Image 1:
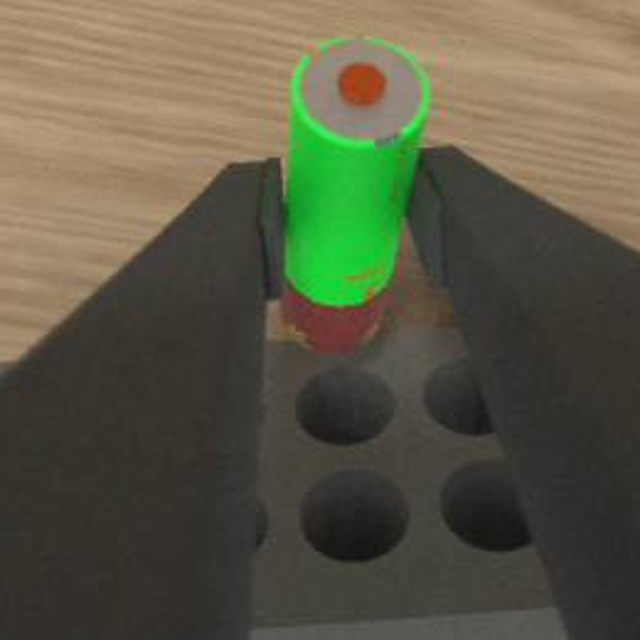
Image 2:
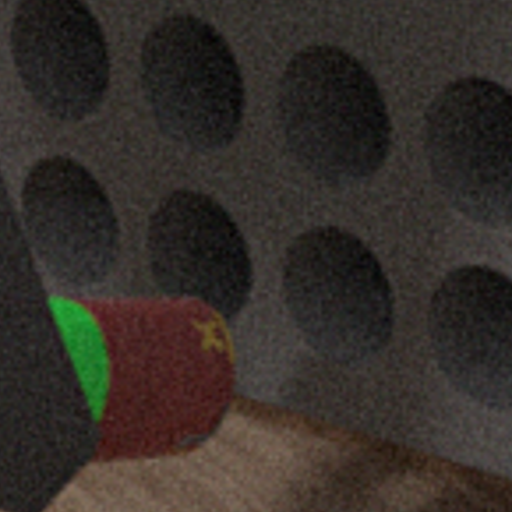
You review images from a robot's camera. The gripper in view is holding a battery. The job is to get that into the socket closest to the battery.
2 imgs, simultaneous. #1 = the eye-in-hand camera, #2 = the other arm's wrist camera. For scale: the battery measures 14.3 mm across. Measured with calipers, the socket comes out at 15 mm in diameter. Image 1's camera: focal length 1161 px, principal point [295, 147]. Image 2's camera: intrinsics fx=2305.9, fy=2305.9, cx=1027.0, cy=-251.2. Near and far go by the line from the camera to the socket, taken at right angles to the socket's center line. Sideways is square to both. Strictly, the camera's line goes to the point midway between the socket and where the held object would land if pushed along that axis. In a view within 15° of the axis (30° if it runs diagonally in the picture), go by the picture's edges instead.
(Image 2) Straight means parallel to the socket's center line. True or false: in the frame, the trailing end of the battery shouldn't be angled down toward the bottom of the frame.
False
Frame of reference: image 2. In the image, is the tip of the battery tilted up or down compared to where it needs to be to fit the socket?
down
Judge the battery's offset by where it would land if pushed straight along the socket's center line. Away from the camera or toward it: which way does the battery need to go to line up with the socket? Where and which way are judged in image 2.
away
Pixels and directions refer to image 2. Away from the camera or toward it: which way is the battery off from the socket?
toward
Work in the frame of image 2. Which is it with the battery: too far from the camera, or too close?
Too close to the camera, 1 mm.
